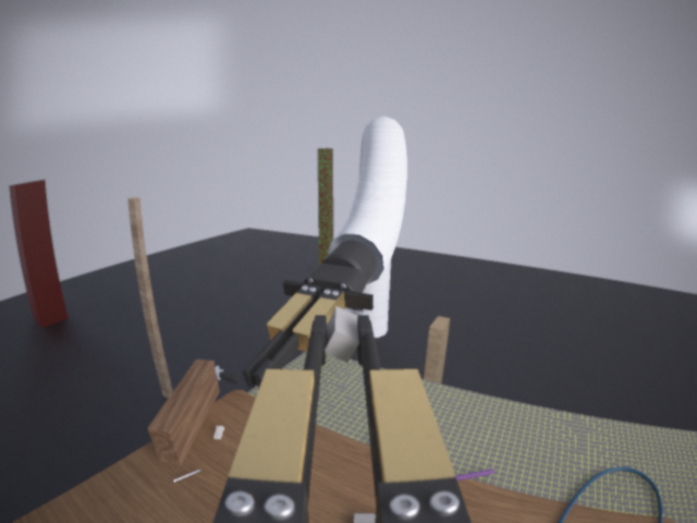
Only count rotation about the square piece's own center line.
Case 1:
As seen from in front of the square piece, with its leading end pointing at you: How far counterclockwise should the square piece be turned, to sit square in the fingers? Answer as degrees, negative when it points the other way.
-25.8
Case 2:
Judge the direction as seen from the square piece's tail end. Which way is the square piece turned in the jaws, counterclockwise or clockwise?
Clockwise
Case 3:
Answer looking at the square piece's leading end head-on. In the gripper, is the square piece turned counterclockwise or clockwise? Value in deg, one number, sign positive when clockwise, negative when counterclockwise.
-25.8
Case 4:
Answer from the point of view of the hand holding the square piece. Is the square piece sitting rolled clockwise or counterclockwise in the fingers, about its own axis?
Clockwise
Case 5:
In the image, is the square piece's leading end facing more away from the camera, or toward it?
Away
